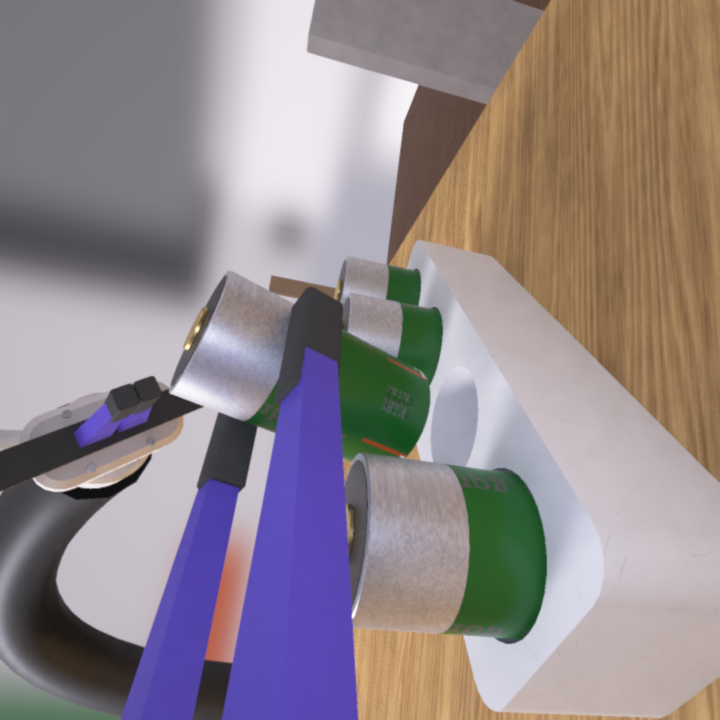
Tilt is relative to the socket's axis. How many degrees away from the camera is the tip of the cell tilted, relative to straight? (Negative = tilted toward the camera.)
17°

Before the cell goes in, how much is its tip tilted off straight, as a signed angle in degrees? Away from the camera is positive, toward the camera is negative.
+17°

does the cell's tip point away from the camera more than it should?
yes

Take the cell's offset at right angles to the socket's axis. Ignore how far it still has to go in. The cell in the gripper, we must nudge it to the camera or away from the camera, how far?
To the camera, 2 mm.

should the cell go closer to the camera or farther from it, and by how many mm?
closer to the camera, 2 mm

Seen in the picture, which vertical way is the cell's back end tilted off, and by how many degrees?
Up, 13°

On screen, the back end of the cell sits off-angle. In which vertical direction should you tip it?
Down

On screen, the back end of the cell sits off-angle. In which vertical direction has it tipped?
Up

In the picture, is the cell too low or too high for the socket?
It's too low in the picture.

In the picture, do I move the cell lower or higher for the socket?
Move it higher in the picture.
